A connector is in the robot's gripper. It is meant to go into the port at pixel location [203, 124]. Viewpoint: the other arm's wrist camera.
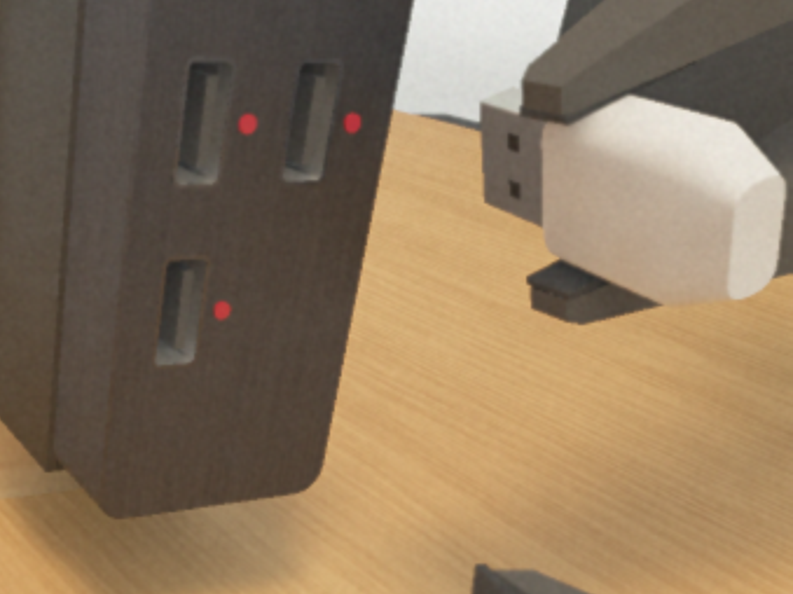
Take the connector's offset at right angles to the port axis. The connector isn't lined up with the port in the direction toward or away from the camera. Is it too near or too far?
Too far
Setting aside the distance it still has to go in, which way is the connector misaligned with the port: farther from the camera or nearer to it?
Farther
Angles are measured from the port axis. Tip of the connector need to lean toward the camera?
Yes
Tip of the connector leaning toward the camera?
No
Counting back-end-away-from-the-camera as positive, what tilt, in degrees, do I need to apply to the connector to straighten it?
2 degrees
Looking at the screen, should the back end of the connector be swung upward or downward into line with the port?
upward
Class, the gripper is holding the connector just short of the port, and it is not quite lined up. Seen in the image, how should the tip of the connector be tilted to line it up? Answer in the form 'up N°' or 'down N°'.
down 2°
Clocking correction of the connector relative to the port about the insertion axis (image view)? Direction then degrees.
CW 21 deg
